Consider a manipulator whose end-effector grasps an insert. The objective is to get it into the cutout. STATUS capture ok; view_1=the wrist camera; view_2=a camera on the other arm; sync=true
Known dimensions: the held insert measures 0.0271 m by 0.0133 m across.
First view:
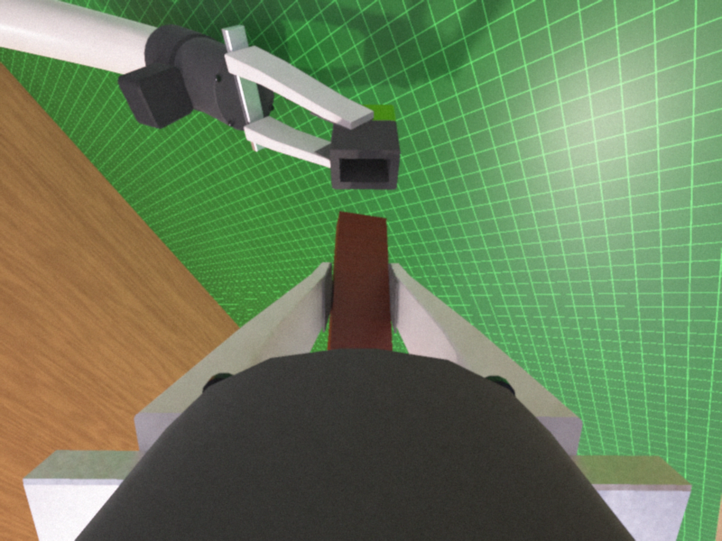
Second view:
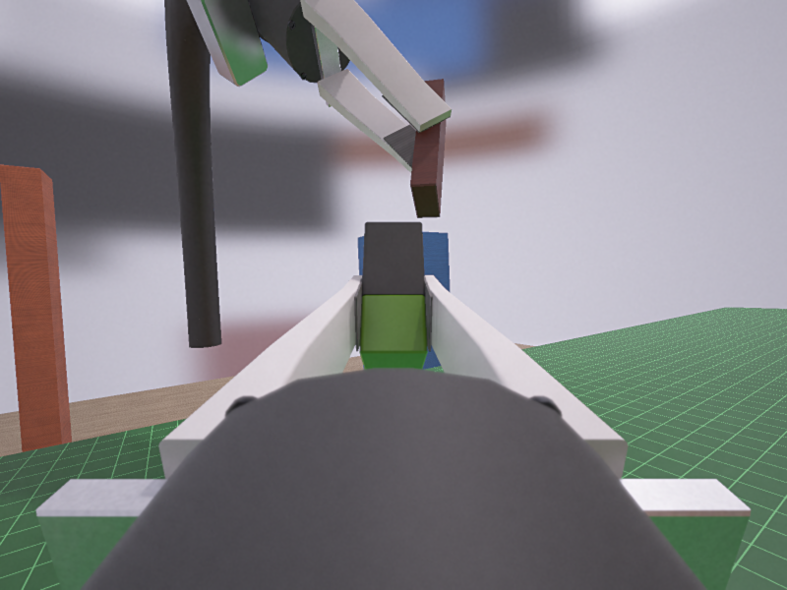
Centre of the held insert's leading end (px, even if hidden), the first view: (361, 221)
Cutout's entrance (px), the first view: (364, 170)
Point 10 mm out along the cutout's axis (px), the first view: (364, 180)
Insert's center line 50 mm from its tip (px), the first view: (359, 295)
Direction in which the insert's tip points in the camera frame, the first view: [0.01, -0.82, 0.57]
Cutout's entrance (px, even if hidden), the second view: (393, 245)
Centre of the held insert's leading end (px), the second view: (425, 202)
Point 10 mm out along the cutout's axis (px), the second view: (393, 229)
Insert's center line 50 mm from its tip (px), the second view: (431, 136)
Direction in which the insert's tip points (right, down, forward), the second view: [-0.11, 0.90, -0.42]
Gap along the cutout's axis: 26 mm
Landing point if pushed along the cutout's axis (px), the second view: (427, 243)
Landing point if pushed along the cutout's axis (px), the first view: (361, 195)
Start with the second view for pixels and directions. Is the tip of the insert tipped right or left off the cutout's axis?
Left
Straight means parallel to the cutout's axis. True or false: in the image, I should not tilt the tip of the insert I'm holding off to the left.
True
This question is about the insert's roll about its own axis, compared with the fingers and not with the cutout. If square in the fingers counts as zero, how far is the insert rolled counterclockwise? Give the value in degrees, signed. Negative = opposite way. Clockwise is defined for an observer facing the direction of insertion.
-11
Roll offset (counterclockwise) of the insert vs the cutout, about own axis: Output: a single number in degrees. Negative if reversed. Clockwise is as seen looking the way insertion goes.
-11
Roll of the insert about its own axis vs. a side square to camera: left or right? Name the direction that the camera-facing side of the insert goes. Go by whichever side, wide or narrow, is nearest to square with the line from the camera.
Left
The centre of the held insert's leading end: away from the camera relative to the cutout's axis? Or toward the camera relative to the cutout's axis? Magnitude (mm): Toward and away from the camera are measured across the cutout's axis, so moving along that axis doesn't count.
Toward, 1 mm
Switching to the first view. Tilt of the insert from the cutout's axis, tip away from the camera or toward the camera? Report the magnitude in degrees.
Toward, 6°
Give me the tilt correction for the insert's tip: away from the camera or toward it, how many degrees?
Away from the camera, 6°
